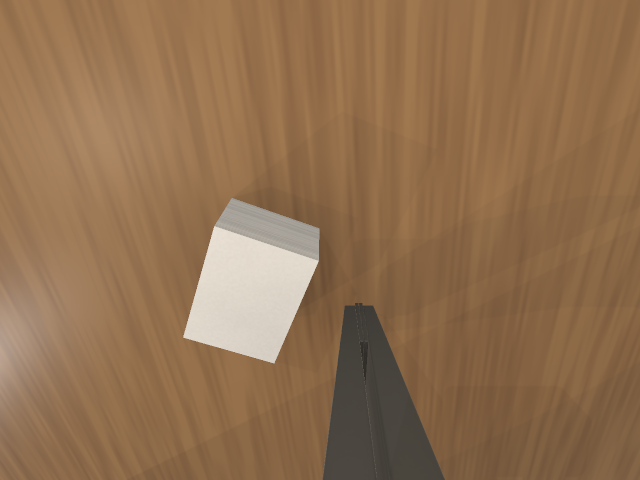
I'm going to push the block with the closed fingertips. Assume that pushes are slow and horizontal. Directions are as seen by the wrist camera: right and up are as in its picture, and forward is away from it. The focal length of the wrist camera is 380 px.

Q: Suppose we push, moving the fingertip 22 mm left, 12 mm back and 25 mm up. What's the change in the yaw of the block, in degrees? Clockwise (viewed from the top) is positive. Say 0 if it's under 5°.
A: -26

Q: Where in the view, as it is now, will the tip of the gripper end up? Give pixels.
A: (280, 244)

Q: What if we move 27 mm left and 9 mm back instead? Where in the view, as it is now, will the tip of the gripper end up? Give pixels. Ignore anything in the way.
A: (263, 334)
